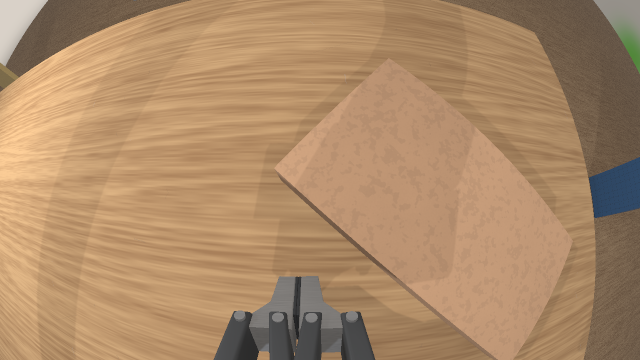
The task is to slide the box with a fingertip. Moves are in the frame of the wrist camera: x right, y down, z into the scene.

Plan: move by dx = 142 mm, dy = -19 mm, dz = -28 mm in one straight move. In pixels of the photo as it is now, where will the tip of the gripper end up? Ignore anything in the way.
(567, 244)

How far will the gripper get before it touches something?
About 34 mm

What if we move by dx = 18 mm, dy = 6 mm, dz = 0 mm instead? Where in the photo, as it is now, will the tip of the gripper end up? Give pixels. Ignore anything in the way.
(337, 300)

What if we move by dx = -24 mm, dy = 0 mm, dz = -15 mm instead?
(242, 302)
